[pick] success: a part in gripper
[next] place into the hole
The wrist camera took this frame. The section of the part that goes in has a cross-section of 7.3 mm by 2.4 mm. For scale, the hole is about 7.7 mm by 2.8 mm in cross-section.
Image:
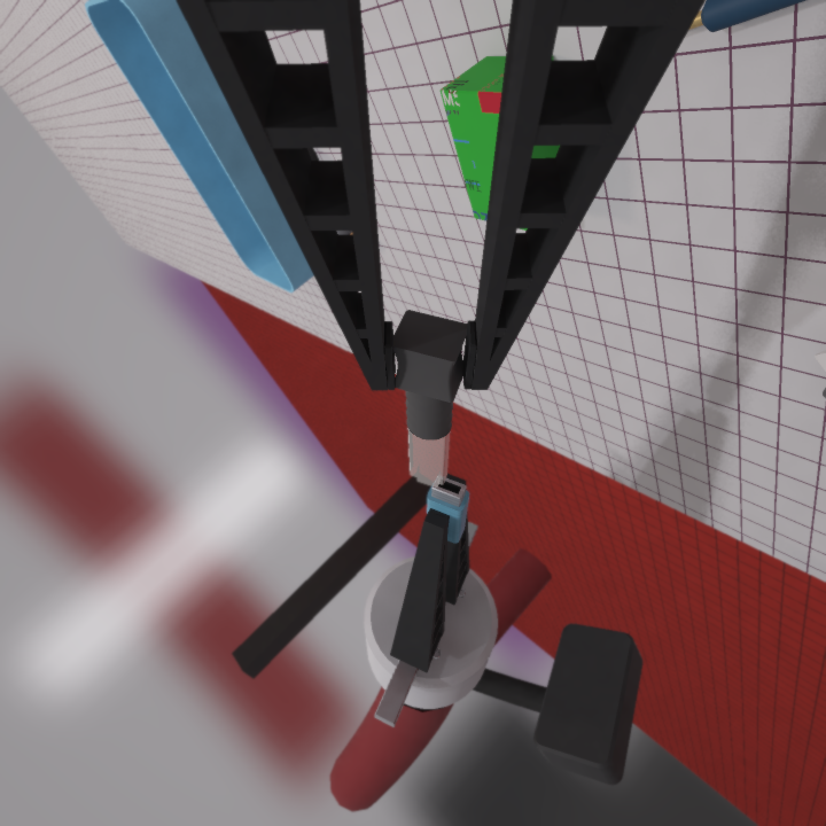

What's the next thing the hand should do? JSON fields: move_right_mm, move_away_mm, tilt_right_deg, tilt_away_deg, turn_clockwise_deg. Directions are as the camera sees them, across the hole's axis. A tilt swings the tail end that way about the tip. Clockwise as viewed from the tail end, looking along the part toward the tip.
{"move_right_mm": 7.1, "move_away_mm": 1.0, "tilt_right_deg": 0, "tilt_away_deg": 0, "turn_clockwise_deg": 5}
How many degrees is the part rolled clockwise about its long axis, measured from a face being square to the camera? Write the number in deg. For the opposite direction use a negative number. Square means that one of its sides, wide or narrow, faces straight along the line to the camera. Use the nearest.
18
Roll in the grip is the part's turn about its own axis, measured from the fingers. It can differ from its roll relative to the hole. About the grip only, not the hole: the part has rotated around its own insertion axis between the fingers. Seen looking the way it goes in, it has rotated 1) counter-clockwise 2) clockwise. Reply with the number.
2
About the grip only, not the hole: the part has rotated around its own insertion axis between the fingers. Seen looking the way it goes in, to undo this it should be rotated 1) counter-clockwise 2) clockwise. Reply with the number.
1
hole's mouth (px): [449, 486]
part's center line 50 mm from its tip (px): [429, 392]
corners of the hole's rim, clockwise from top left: [440, 479], [461, 487], [458, 493], [437, 485]
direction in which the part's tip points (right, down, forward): [0.02, 0.58, 0.82]
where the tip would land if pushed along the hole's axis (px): [428, 487]
